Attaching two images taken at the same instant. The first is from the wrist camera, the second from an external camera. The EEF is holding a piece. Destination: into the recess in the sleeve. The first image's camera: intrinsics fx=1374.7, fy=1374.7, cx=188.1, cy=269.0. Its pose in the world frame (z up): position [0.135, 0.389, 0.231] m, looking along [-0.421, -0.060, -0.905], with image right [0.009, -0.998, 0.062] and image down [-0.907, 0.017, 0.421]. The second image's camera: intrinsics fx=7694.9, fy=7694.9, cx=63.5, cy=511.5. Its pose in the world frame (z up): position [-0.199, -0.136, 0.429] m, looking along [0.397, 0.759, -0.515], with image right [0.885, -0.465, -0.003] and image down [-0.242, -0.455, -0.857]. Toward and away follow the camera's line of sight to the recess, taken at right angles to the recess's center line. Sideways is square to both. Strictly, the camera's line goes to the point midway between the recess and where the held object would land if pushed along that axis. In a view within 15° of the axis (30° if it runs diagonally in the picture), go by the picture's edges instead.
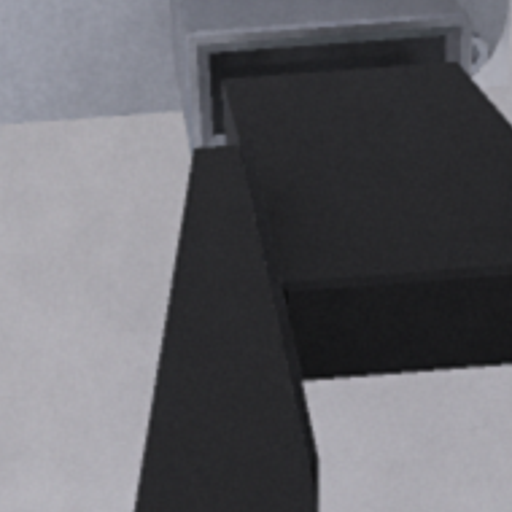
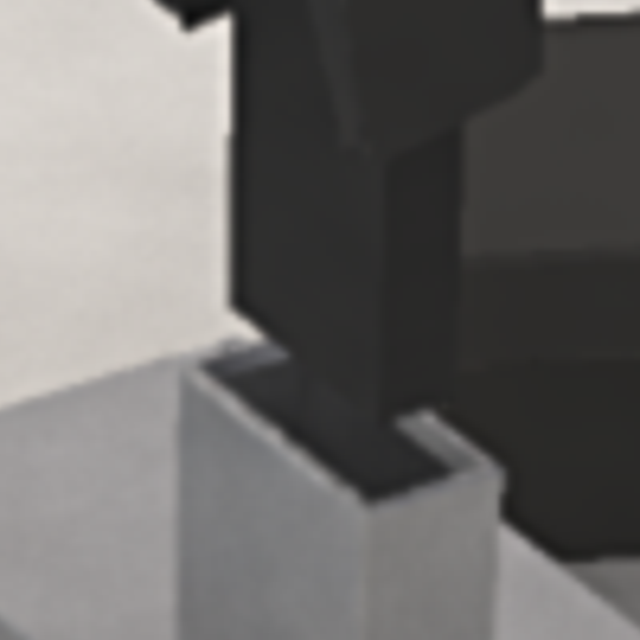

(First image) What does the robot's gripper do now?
It's lined up and straight, so slide it straight in.
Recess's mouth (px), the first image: (330, 89)
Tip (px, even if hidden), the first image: (339, 106)
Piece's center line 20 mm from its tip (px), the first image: (375, 174)
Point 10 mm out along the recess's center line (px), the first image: (345, 119)
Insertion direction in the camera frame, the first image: [-0.06, -0.42, 0.90]
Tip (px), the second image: (339, 358)
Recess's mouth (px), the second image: (337, 414)
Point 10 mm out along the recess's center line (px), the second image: (339, 314)
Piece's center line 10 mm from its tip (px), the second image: (342, 257)
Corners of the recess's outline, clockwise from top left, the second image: (214, 366), (302, 339), (464, 463), (374, 492)
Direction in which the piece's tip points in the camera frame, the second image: [0.00, 0.86, 0.51]
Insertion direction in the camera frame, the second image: [0.00, 0.86, 0.52]
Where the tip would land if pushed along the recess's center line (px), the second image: (338, 415)
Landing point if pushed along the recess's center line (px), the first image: (331, 89)
